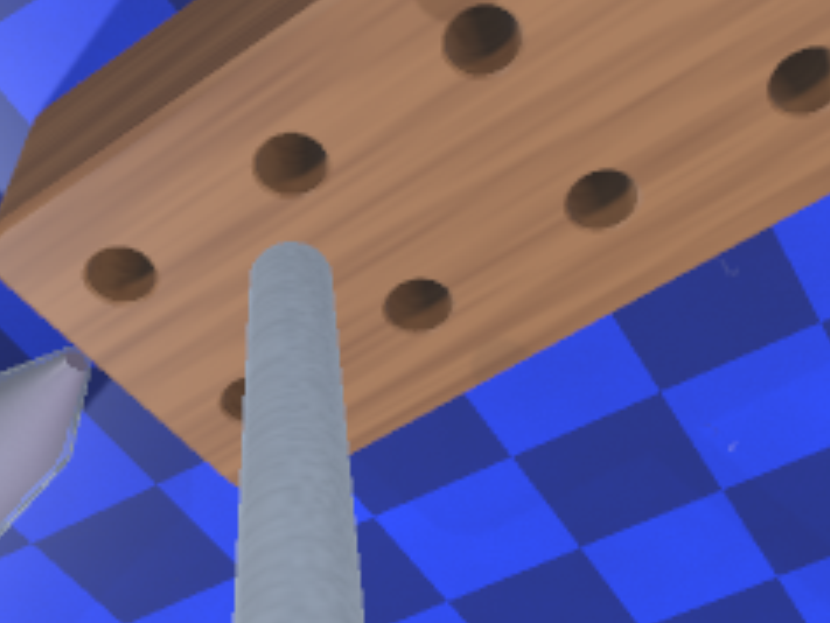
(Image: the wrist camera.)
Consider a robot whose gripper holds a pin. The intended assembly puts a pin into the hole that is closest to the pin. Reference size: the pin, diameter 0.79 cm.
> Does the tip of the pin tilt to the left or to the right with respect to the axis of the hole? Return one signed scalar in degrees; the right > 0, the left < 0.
-0.8
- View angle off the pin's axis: 27.9 degrees
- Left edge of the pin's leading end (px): (250, 278)
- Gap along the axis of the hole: 20 mm
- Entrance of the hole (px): (291, 166)
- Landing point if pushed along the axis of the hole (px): (291, 166)
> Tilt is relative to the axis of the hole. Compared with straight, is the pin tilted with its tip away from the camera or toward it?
It's tilted with its tip away from the camera.
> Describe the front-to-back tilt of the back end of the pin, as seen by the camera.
Leaning toward the camera
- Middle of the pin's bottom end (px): (291, 278)
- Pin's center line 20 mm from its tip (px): (293, 397)
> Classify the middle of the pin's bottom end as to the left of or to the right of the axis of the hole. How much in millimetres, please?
0 mm
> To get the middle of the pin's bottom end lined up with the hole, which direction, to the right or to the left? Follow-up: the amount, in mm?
0 mm
